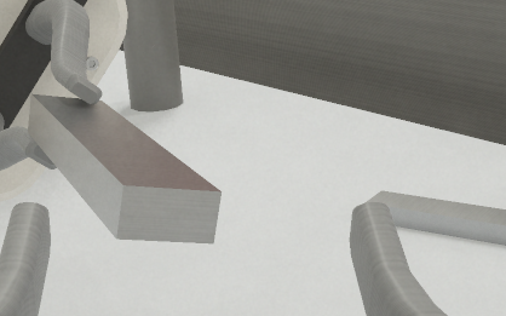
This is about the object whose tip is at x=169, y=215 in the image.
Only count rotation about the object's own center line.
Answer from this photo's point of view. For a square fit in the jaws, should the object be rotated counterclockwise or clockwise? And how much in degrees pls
Clockwise, 26 degrees
